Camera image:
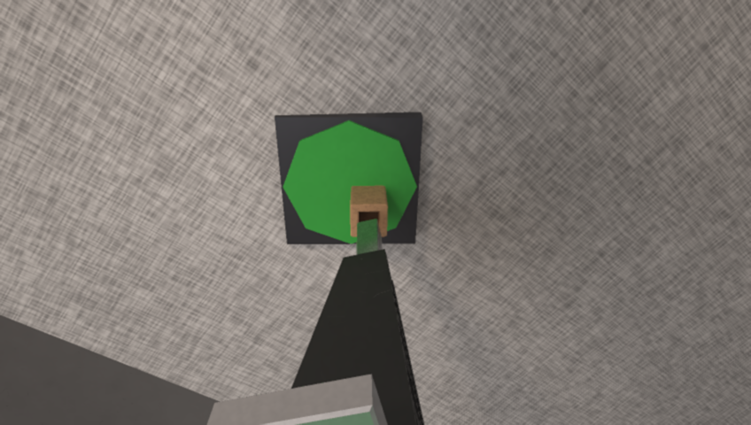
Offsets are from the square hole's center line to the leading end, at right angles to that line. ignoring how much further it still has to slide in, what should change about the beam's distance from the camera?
make it farther
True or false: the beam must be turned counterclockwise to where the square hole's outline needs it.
False
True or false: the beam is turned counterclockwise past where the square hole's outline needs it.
True
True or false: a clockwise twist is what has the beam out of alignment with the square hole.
False
